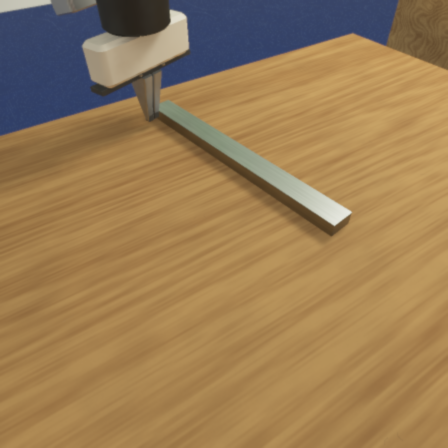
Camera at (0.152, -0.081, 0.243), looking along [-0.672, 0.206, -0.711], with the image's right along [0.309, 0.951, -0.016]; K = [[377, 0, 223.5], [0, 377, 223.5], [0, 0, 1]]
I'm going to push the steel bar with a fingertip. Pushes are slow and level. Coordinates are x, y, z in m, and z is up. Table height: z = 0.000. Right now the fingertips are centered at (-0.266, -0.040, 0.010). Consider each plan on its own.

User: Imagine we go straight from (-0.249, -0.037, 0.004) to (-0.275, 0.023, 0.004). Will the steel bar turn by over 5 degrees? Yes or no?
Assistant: Yes

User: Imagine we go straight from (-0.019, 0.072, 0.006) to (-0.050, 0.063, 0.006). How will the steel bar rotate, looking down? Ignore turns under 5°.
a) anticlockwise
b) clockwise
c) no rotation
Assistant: c

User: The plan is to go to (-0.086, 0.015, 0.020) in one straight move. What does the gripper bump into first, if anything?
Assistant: Nothing

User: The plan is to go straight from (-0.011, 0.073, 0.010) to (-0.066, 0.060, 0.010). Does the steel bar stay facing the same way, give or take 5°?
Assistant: Yes

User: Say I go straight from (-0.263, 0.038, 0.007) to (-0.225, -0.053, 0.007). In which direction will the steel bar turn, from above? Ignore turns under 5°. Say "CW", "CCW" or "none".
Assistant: CCW

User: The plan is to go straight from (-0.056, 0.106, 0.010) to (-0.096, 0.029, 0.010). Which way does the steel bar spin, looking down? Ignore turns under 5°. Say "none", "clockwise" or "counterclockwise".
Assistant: clockwise

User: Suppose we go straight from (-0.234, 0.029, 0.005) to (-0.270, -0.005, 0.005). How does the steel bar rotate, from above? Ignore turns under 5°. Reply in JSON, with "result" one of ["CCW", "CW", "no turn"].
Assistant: {"result": "no turn"}
